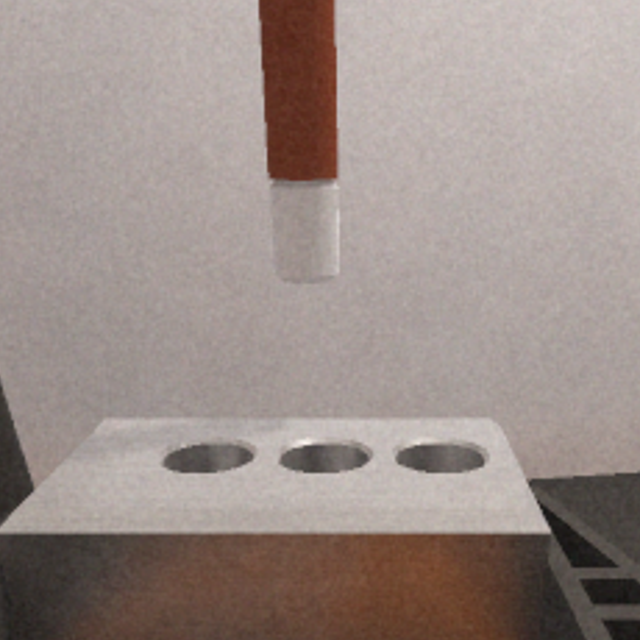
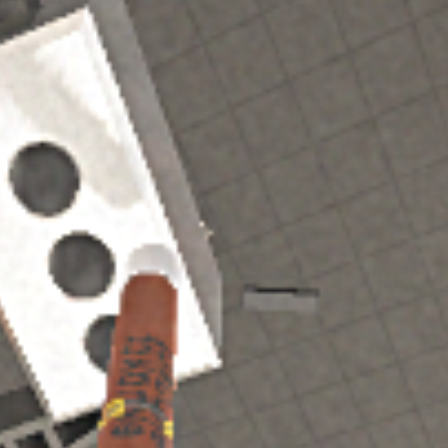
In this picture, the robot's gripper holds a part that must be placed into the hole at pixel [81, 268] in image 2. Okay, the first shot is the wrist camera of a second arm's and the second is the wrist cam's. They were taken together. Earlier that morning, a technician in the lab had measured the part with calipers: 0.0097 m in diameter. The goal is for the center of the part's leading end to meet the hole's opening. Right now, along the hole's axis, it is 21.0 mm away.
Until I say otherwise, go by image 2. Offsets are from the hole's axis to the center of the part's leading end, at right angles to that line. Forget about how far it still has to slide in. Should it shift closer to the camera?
No

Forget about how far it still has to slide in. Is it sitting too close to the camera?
Yes

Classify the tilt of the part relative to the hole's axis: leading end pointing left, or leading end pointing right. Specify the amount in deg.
0 degrees

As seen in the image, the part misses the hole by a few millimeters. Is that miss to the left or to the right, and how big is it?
To the right, 12.3 mm

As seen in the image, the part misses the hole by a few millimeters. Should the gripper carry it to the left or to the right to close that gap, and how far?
To the left, 12.3 mm
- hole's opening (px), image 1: (324, 454)
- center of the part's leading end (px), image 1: (306, 279)
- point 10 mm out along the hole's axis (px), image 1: (322, 384)
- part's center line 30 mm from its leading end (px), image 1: (298, 36)
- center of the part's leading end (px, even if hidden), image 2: (153, 269)
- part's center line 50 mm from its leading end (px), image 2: (137, 414)
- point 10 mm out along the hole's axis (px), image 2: (76, 290)
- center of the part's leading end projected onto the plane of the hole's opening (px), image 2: (158, 222)
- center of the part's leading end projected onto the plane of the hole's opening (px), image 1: (311, 416)
